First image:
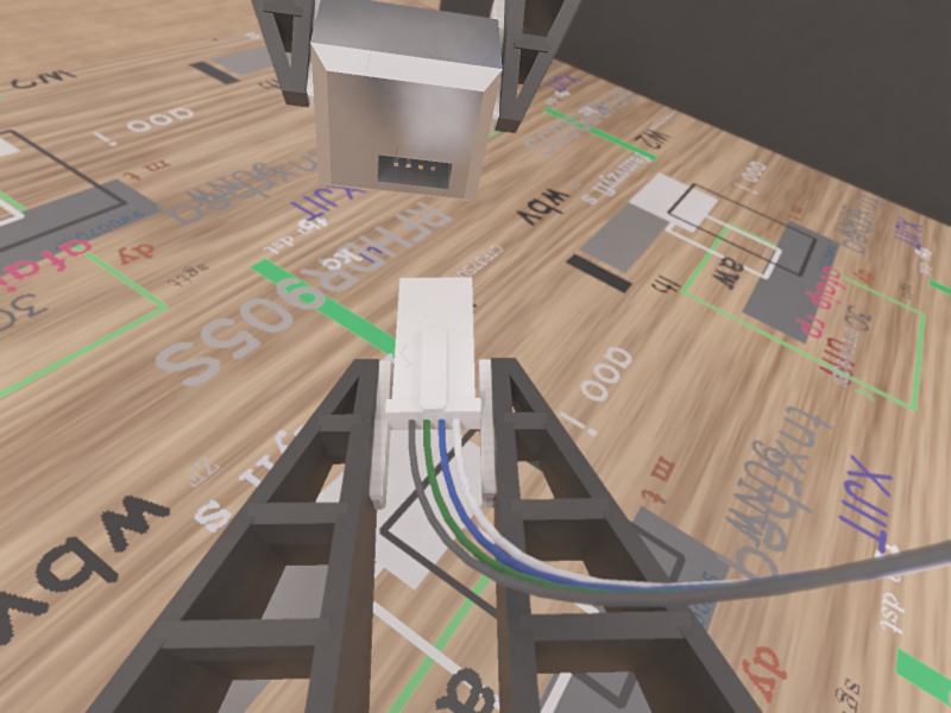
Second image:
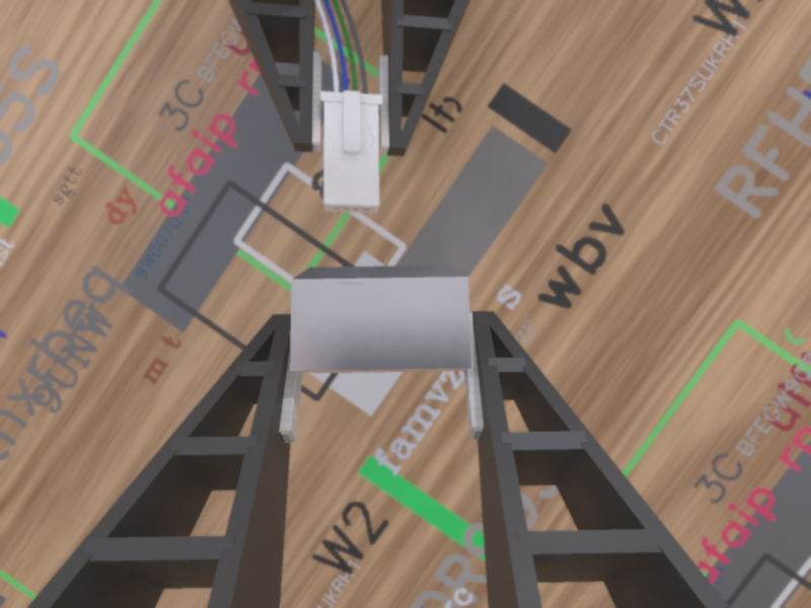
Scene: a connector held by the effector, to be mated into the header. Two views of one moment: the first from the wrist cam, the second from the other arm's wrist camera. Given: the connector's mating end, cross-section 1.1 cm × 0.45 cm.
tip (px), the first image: (436, 286)
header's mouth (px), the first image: (414, 172)
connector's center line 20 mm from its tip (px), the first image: (434, 396)
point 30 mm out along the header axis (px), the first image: (406, 319)
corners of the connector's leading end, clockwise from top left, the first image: (400, 276), (471, 276), (471, 295), (402, 295)
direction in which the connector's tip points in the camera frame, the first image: [-0.02, -0.82, 0.57]
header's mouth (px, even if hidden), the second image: (372, 284)
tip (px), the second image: (351, 209)
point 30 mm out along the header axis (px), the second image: (371, 131)
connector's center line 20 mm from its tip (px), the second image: (351, 116)
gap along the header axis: 17 mm
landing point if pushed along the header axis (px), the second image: (351, 291)
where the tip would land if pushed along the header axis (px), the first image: (438, 211)
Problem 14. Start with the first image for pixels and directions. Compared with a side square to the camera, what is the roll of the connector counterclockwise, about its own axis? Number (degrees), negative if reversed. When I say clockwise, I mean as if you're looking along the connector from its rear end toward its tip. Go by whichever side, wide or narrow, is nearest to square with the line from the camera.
+3
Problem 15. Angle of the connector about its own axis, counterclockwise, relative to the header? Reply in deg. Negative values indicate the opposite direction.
+8
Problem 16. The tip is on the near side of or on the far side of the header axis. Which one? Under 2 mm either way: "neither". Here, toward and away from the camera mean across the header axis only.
far side
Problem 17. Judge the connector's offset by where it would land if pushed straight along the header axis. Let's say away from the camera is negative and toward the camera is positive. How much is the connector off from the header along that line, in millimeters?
-8 mm
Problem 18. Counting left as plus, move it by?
4 mm
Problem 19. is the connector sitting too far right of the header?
yes
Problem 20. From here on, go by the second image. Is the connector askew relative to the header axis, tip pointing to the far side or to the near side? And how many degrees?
0 deg
